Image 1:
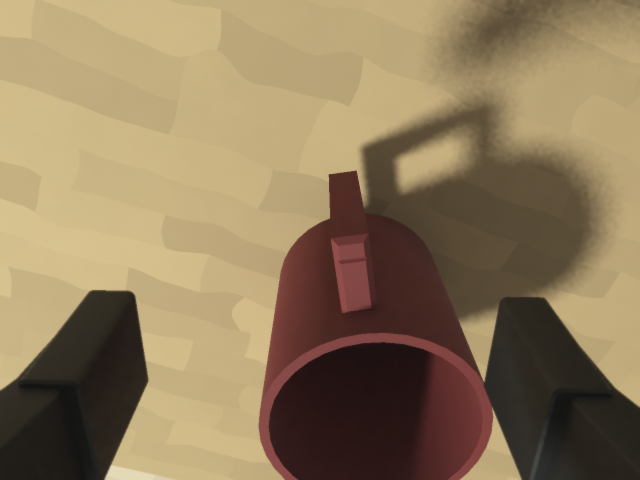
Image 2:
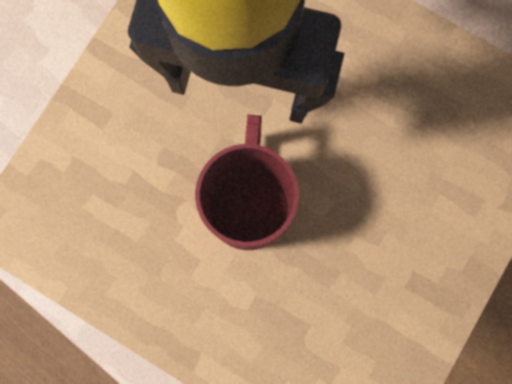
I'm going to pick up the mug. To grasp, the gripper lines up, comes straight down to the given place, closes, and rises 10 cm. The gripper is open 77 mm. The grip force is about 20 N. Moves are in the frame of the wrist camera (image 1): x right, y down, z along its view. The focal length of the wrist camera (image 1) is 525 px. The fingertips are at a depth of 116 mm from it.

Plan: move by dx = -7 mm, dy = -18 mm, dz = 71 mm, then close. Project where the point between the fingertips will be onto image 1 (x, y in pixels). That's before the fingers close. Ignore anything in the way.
[297, 253]

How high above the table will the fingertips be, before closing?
66 mm

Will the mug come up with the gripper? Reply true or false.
true

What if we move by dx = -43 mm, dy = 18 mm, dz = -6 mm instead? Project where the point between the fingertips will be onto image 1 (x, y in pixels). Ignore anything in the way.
[111, 431]

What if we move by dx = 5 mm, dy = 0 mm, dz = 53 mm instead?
[334, 309]

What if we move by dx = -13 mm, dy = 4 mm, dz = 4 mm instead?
[261, 353]

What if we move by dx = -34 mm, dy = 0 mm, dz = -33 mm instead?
[101, 381]

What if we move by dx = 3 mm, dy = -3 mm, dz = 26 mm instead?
[327, 311]

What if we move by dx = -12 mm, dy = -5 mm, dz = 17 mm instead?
[271, 307]

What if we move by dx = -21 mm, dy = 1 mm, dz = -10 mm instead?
[210, 356]

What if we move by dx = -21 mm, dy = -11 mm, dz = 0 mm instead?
[222, 293]
